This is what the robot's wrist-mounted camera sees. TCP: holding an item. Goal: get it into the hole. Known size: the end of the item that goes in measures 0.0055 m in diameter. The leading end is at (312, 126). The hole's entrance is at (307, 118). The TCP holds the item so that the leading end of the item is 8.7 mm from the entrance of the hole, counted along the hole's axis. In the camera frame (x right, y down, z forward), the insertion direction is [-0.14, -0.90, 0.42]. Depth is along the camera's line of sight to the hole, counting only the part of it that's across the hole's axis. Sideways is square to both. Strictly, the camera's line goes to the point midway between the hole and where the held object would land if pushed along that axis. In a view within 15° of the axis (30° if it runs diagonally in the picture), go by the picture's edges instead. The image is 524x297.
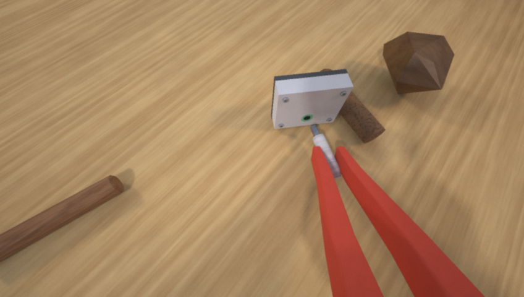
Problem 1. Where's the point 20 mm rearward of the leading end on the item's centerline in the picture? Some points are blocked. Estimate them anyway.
(322, 146)
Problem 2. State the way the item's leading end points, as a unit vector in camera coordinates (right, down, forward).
[-0.27, -0.87, 0.41]
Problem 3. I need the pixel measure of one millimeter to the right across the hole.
1.2
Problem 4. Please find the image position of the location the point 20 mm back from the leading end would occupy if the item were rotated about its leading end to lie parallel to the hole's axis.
(319, 147)
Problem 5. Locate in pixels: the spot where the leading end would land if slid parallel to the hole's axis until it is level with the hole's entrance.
(310, 117)
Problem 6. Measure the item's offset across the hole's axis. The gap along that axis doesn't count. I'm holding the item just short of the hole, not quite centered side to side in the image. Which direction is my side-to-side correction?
Leftward.
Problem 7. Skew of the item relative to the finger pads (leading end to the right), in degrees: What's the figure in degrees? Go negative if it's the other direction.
-16
